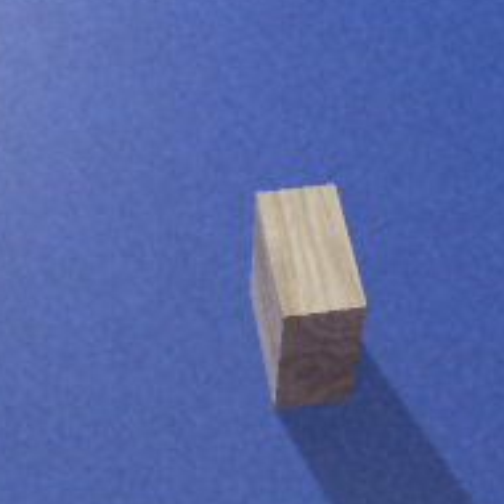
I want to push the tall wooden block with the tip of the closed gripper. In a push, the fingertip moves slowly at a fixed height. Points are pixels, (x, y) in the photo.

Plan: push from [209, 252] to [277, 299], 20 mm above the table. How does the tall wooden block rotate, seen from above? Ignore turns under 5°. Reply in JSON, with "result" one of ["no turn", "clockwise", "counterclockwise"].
{"result": "clockwise"}
